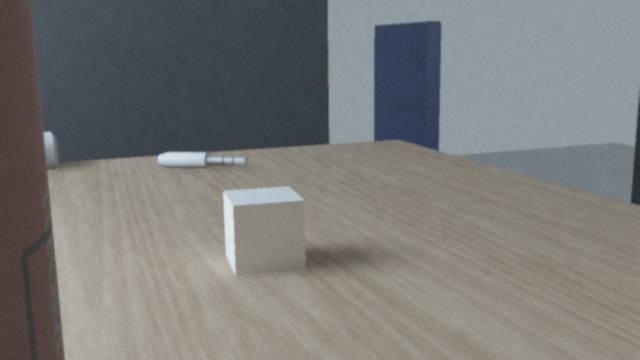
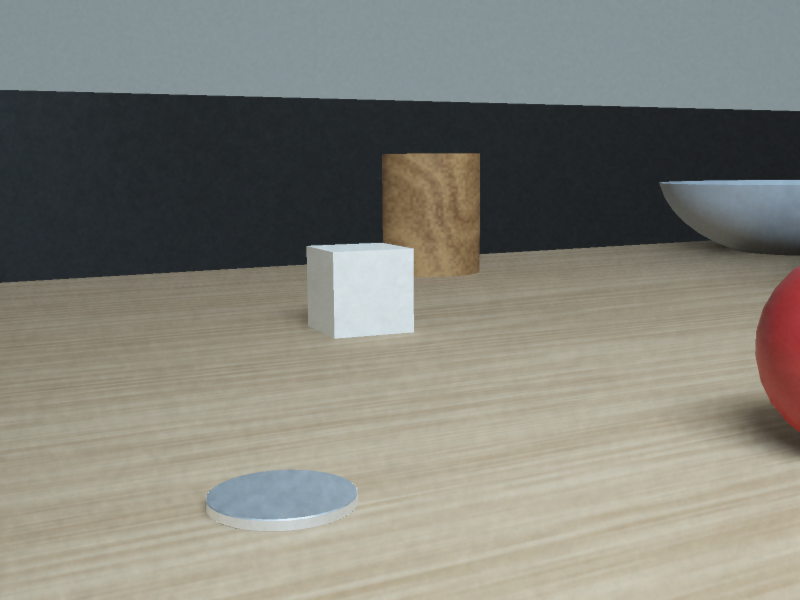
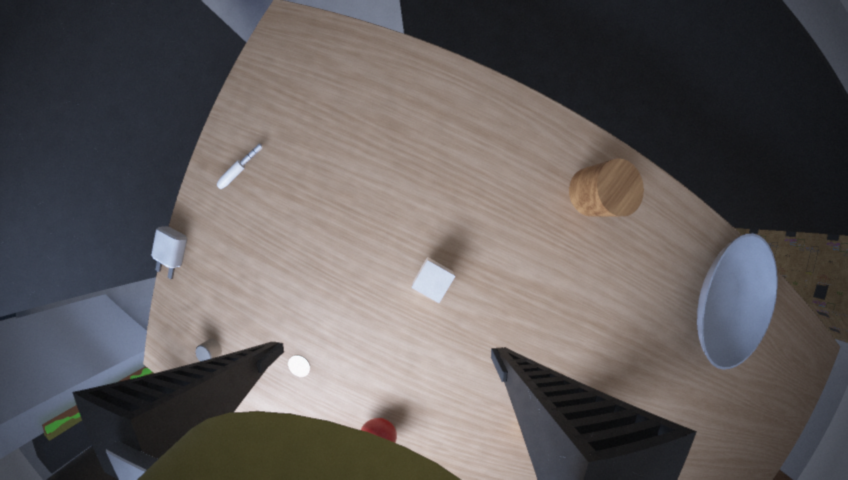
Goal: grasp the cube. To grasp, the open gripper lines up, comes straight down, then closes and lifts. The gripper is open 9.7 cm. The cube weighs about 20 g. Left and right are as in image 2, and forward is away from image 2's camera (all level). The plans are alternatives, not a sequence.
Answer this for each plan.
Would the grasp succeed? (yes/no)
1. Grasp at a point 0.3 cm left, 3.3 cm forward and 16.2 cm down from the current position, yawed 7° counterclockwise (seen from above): no
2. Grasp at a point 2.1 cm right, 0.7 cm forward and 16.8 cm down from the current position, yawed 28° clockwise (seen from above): no
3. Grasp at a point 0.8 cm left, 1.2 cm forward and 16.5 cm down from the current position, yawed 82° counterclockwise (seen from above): no
